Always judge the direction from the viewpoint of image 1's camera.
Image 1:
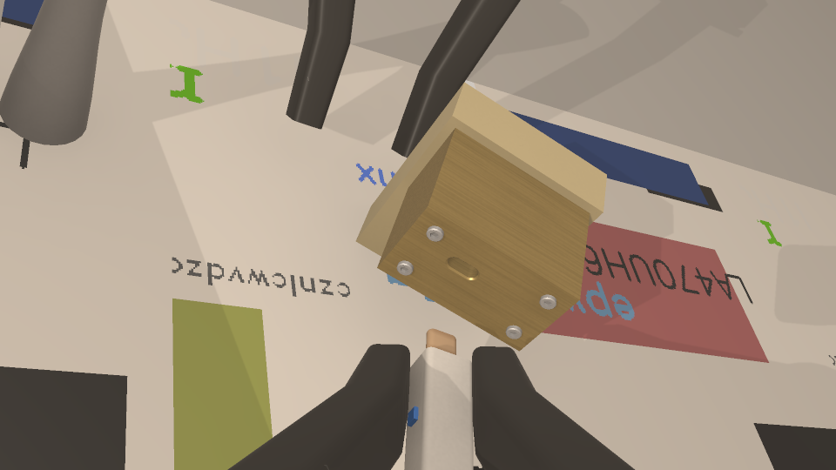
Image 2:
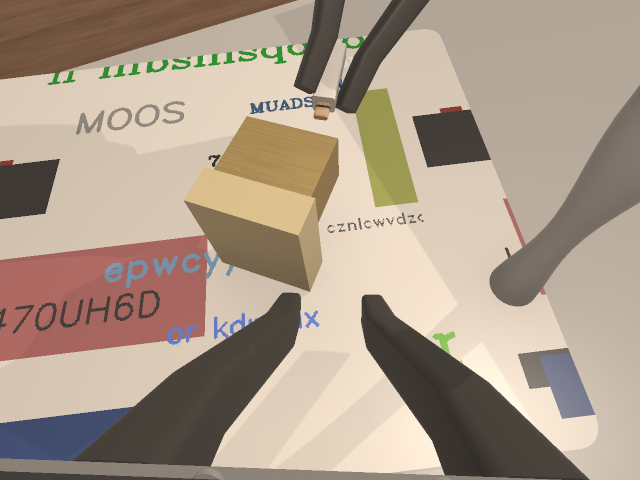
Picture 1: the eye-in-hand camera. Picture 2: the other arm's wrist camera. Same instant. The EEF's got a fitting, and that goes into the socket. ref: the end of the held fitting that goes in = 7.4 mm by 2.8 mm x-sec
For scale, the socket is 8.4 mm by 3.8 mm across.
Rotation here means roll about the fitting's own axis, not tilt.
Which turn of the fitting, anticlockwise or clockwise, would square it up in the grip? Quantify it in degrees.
anticlockwise, 28°
